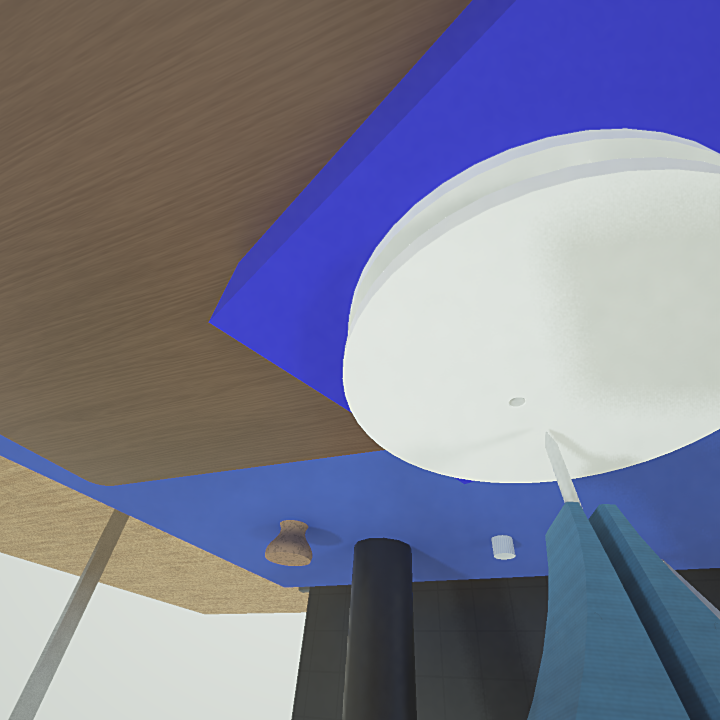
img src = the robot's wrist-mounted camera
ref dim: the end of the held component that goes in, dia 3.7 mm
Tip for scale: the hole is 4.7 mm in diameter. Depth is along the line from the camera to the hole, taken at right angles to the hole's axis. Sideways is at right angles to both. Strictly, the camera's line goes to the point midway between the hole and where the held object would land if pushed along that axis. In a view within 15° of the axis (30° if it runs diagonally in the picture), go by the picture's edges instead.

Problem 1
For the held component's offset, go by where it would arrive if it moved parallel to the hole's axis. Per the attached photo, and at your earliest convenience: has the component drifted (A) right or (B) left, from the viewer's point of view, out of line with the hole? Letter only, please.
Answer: A

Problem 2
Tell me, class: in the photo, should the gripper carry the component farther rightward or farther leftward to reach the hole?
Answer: It should carry it farther leftward.

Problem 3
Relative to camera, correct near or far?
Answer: Near

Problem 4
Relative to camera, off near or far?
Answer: Far

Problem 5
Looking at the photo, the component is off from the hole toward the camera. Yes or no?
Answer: No

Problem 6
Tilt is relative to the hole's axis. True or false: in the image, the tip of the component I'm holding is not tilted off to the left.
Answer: False

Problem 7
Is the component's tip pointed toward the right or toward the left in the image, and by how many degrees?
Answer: Toward the left, 3°

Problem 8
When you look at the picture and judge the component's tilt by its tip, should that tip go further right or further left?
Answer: The tip should go further right.

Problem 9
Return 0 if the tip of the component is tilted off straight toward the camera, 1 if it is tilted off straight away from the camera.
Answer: 1
